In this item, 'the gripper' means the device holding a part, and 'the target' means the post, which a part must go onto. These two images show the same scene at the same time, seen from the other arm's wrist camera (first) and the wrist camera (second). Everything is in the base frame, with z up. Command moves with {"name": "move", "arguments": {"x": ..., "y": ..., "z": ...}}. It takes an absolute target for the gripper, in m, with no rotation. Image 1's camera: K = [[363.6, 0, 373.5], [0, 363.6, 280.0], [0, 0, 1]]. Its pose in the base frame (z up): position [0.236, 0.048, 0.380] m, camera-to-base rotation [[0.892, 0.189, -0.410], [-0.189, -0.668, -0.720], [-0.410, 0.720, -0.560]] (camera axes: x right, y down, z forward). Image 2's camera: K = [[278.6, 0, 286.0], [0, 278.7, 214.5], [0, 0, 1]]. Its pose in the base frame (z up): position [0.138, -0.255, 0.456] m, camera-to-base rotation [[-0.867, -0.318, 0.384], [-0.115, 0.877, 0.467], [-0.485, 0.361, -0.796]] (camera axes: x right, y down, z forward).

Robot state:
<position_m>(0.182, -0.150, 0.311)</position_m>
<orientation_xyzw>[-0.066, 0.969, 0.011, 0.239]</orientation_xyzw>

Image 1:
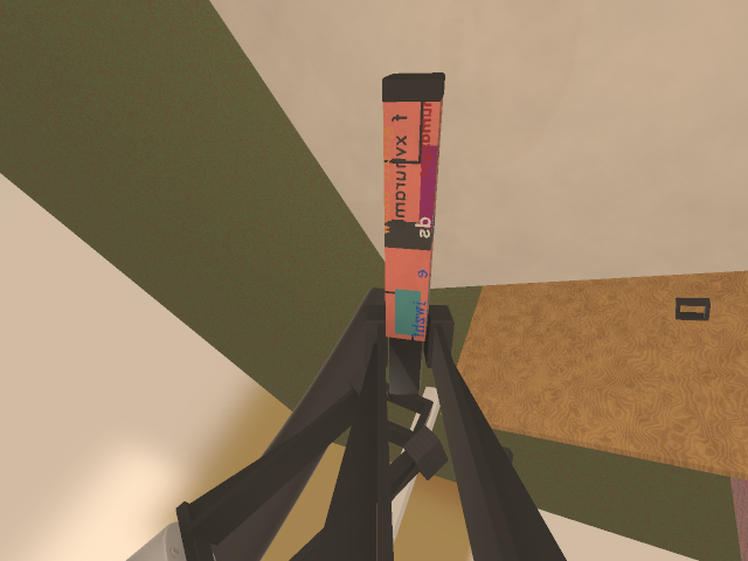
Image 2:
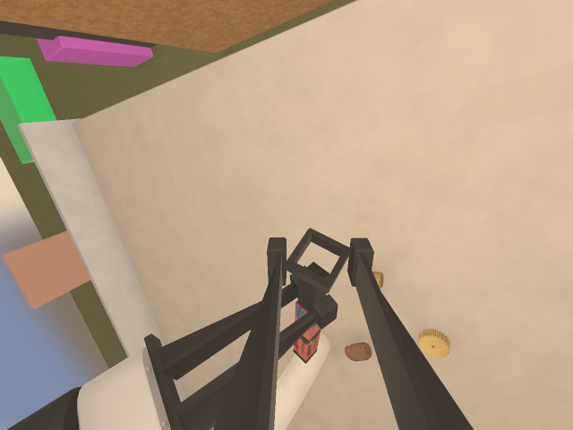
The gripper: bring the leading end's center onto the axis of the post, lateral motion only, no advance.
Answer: {"name": "move", "arguments": {"x": 0.184, "y": -0.151, "z": 0.309}}
